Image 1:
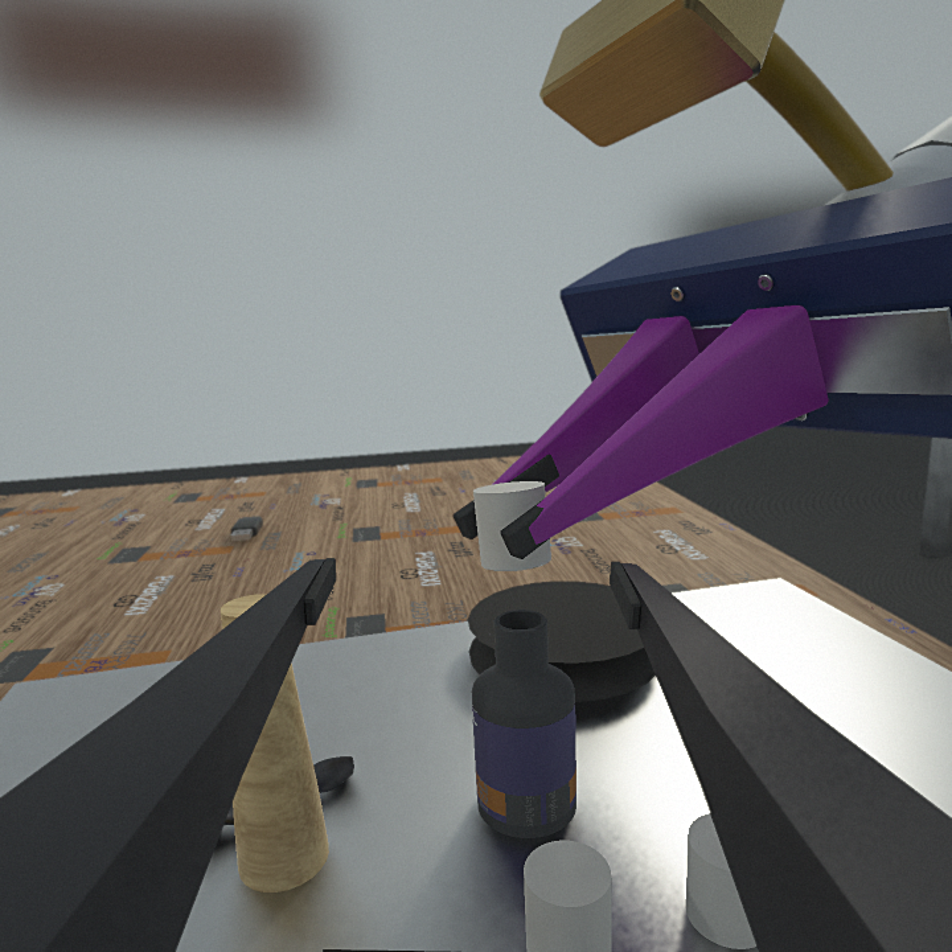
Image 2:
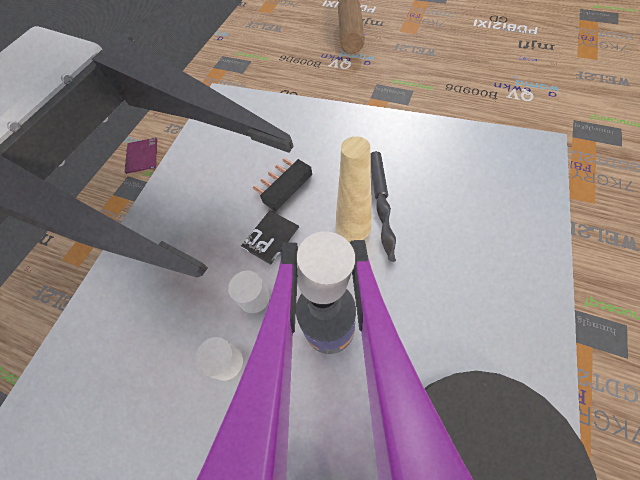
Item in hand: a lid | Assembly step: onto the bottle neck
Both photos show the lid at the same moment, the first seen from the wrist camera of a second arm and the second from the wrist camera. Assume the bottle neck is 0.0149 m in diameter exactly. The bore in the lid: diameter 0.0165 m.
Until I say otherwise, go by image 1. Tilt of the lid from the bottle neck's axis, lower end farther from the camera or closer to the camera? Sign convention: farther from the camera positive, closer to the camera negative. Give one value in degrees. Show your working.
If it were straight, the lid would be seen about 70° from end-on
It's seen about 76° from end-on
Its top leans 76 - 70 = 6° farther from the camera, so its lower end points closer to the camera
=> -6
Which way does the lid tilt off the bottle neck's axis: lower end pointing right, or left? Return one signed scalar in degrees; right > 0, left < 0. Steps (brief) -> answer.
Lower end at x=516, y=562
20 mm back along its center line: x=508, y=490
If it were straight, that would be at x=513, y=491
The difference has a component of 4.9 px left
At about 3.73 px/mm, that's 4.9 / 3.73 = 1.3 mm
Its top leans asin(1.3 / 20) = 4° that way, so its lower end points right
=> 4
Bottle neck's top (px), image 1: x=520, y=620
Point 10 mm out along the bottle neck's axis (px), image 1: x=519, y=586
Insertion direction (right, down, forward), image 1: [0.05, 0.97, 0.24]
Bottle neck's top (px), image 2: x=322, y=294
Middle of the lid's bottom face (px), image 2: x=322, y=280
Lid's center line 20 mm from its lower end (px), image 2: x=326, y=257
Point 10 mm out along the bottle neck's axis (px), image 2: x=321, y=286
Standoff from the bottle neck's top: 16.8 mm
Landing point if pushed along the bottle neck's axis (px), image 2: x=325, y=294
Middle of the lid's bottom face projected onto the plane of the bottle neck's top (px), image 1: x=518, y=618
